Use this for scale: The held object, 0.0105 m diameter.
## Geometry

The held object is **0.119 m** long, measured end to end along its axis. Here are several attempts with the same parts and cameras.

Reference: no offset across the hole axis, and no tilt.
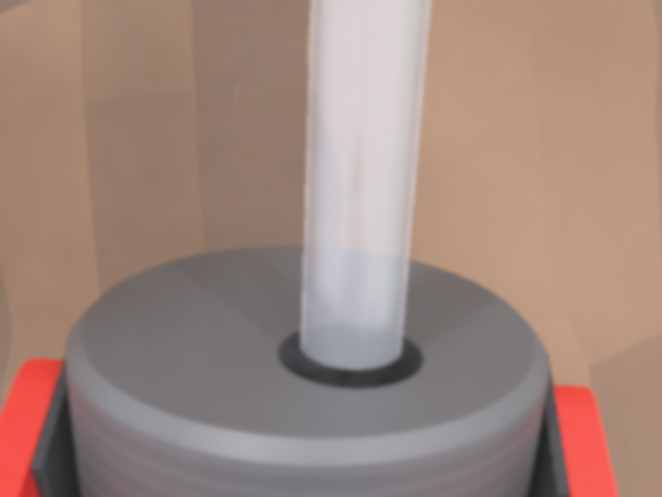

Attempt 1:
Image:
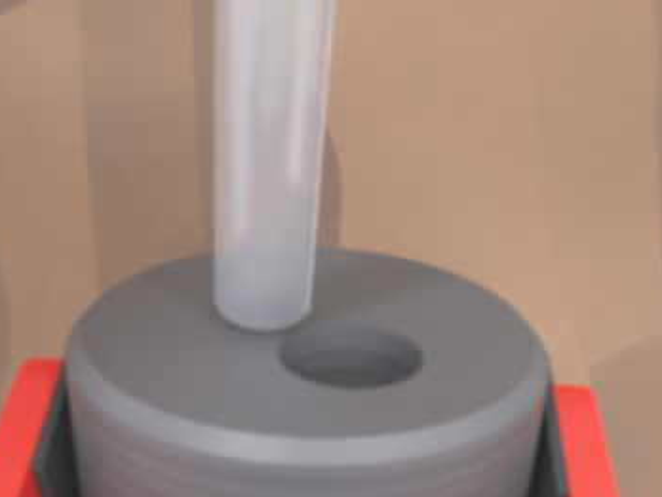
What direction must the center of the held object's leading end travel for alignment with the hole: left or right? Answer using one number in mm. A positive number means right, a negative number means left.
10
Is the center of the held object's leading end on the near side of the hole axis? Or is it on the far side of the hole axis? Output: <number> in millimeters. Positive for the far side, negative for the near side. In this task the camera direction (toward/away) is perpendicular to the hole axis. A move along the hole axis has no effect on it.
9
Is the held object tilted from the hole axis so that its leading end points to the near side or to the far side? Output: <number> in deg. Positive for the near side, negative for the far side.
-13

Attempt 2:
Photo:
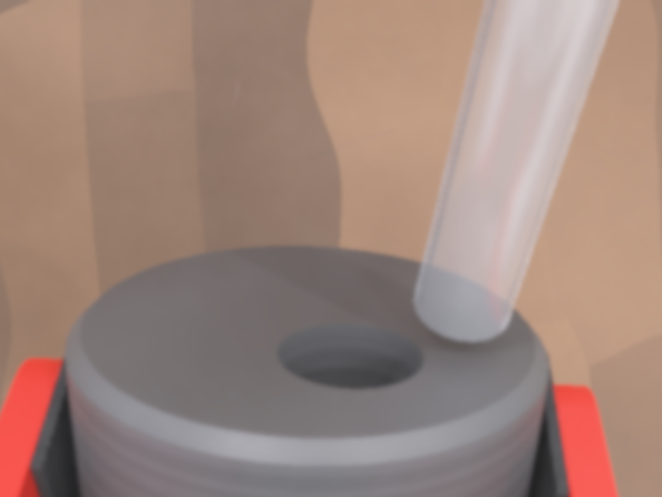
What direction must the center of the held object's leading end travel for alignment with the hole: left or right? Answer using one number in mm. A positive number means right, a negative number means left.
-11
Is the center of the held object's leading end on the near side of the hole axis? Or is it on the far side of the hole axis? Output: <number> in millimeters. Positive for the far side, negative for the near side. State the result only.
6
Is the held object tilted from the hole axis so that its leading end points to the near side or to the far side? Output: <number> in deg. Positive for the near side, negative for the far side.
-19

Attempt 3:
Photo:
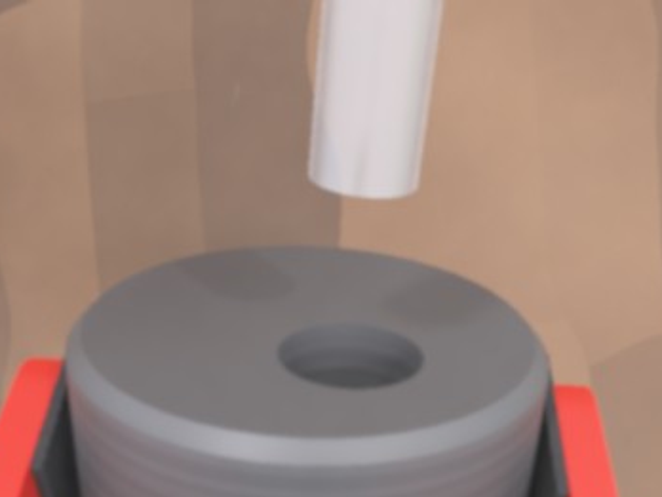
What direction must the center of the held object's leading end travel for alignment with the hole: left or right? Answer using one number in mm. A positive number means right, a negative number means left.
0
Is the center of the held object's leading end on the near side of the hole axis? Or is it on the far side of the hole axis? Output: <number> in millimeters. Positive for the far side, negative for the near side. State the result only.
0
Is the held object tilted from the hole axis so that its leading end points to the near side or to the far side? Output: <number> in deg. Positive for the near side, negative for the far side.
0
